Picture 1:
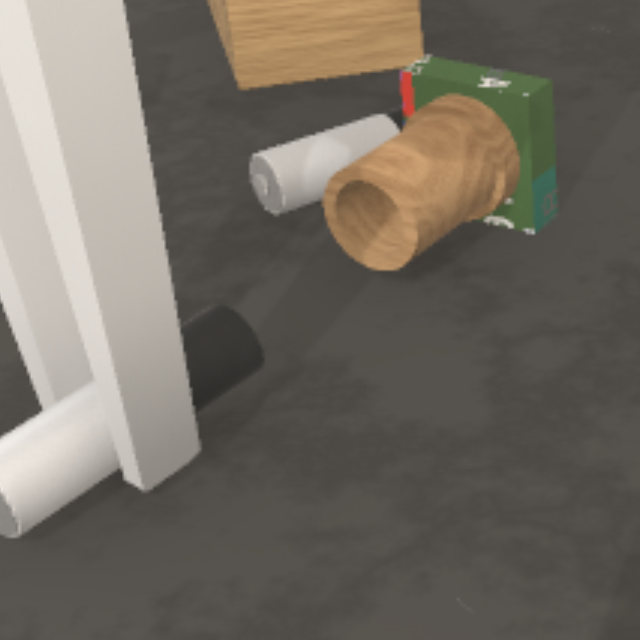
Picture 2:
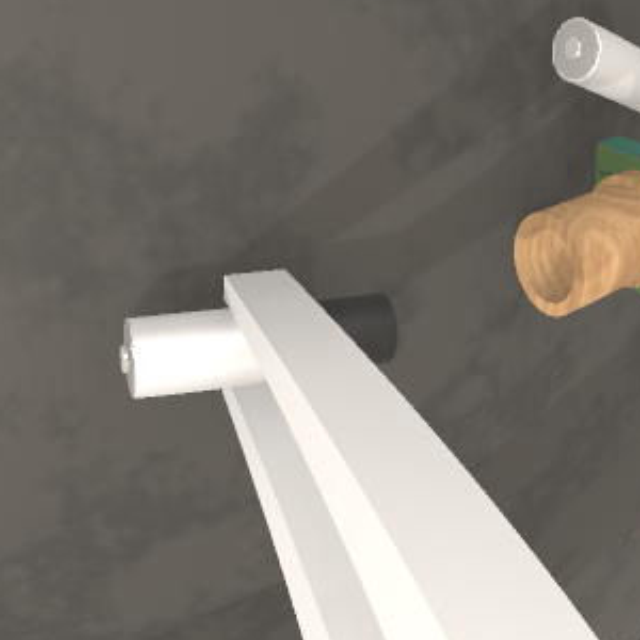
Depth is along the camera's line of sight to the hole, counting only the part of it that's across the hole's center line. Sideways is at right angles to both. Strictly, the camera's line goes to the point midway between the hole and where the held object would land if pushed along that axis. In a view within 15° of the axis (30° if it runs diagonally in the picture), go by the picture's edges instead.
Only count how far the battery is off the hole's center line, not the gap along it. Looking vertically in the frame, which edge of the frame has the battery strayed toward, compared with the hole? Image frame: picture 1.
The bottom edge
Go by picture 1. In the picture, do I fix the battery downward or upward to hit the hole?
Fix it upward in the picture.
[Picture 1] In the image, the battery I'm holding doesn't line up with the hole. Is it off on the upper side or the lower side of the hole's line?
lower
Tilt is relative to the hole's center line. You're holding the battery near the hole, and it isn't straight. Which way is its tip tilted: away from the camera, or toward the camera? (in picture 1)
toward
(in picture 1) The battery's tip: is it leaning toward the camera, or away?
toward
